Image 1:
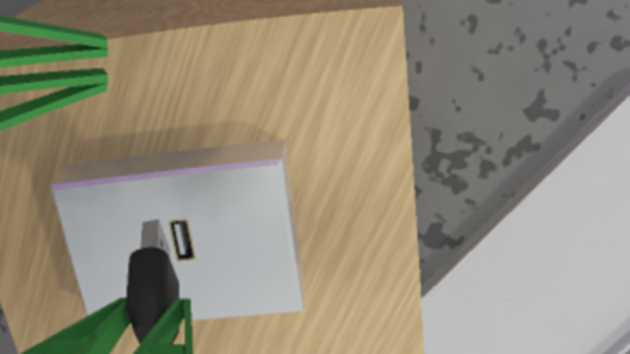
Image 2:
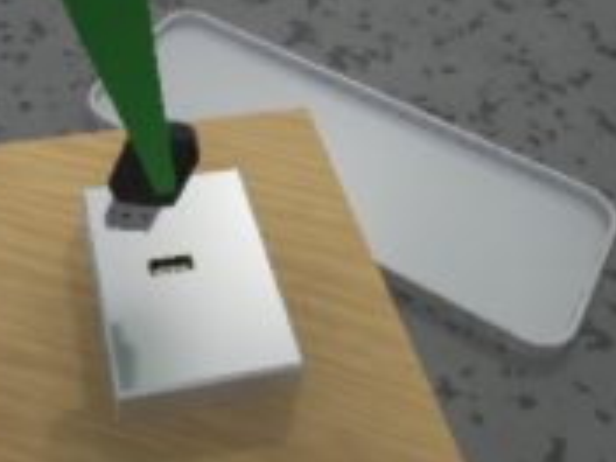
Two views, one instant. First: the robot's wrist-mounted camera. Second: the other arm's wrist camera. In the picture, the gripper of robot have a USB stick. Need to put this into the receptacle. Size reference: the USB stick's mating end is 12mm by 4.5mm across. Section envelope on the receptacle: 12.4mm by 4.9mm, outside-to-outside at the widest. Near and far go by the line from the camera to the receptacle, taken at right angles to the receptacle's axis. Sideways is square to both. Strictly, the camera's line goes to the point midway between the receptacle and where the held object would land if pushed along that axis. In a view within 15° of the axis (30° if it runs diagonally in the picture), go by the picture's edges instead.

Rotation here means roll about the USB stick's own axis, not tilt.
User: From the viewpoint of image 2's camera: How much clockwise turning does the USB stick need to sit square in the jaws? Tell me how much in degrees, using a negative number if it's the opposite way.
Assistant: 3.9
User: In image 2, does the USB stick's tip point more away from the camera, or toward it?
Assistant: Away
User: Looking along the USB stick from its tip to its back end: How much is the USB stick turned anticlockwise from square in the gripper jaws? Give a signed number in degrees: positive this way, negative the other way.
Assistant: -3.9
